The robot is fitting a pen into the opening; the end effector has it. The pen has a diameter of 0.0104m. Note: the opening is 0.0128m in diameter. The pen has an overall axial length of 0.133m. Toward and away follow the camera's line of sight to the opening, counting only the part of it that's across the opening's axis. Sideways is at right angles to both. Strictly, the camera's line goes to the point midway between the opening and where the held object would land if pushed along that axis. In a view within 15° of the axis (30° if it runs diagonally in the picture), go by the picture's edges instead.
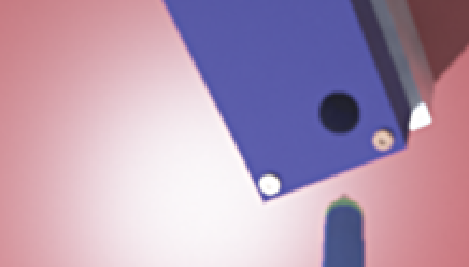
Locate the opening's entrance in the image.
(339, 113)
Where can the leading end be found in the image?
(344, 195)
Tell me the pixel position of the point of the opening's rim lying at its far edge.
(332, 133)
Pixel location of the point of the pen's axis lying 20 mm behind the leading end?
(343, 227)
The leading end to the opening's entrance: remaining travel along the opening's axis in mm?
37.5 mm
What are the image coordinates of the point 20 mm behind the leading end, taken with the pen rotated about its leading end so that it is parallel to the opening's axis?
(334, 225)
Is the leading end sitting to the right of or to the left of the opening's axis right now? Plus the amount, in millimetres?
9.5 mm right
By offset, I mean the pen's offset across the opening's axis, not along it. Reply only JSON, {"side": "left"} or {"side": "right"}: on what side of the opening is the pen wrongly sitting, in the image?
{"side": "right"}
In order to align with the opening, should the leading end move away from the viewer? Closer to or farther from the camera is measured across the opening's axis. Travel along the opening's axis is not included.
no
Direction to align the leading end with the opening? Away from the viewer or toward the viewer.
toward
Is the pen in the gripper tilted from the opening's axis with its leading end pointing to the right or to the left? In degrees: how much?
6.8 degrees left
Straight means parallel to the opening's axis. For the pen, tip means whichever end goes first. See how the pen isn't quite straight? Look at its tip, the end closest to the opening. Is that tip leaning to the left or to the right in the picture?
Left
